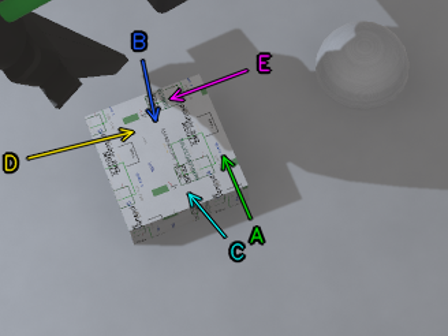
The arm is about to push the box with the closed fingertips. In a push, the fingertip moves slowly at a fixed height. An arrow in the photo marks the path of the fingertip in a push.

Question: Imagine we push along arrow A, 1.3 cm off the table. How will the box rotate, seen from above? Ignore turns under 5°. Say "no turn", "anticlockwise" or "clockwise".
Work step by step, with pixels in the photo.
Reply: The push goes from [250, 218] to [223, 157].
In the photo, it goes mostly up.
The center of mass is at [166, 158].
The push's line passes right of the center of mass.
Pushing up, right of the center of mass, turns it counterclockwise.
Answer: anticlockwise
